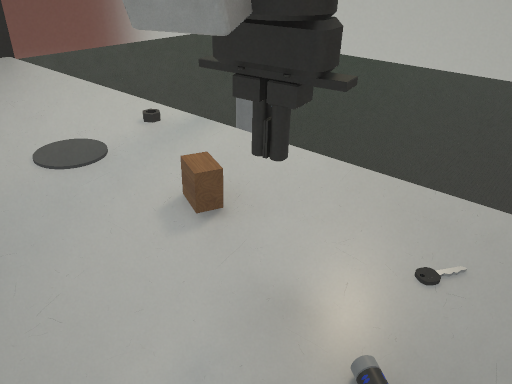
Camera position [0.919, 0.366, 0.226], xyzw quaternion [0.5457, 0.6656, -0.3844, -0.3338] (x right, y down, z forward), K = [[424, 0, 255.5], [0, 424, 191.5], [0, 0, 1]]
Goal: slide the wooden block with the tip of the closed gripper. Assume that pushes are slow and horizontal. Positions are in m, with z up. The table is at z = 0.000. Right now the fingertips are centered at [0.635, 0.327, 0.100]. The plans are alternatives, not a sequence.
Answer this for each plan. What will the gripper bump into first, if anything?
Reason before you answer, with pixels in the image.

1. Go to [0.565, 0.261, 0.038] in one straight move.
Path of the gripper's tip: [269, 155] to [210, 179]
Height above the table: 0.100 m to 0.038 m
After 0.103 m, a finger hits the wooden block at [207, 171].
Answer: The wooden block

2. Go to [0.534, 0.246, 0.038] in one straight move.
Path of the gripper's tip: [269, 155] to [204, 163]
Height above the table: 0.100 m to 0.038 m
After 0.129 m, a finger hits the wooden block at [197, 160].
Answer: The wooden block
